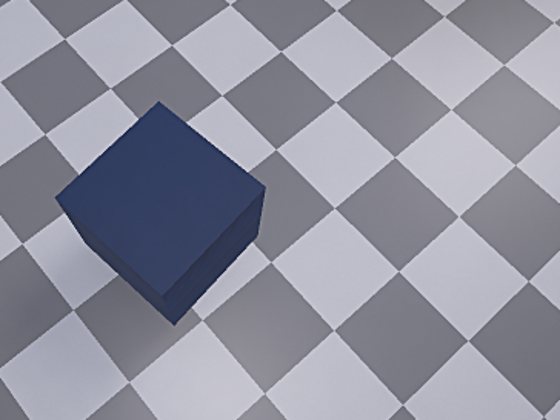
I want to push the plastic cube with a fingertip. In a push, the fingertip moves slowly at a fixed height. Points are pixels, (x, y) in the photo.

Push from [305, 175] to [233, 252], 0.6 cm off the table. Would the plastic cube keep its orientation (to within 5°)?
No.
